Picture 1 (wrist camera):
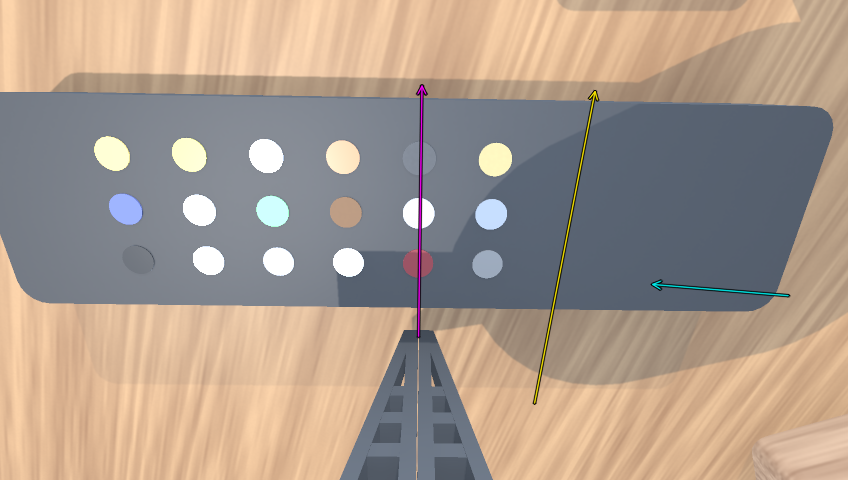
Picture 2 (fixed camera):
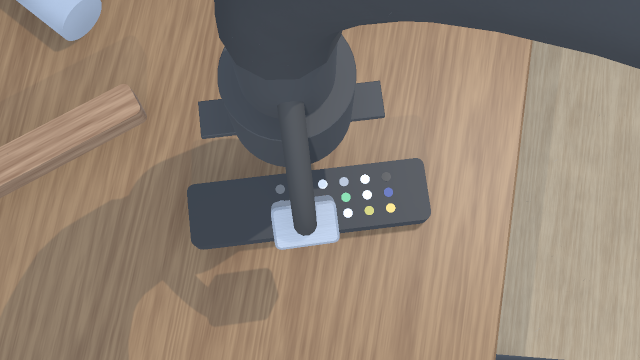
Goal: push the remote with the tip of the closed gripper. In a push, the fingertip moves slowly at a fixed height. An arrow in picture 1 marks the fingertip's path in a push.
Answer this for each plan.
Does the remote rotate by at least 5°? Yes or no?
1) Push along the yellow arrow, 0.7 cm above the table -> Yes
